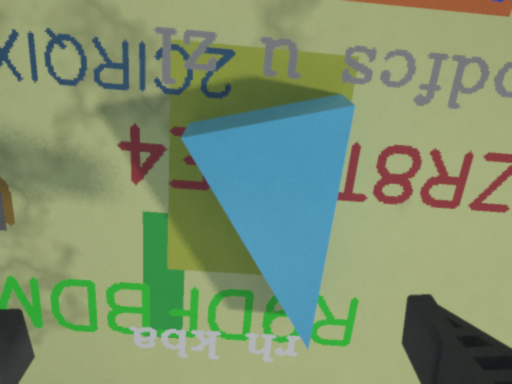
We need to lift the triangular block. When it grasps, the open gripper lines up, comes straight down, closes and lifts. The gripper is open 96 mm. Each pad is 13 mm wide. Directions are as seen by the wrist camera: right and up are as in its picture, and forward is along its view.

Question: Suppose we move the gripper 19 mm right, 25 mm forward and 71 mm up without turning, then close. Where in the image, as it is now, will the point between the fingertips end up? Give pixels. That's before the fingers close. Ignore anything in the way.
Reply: (283, 75)

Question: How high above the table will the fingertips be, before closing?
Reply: 13 mm

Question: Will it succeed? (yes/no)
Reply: no
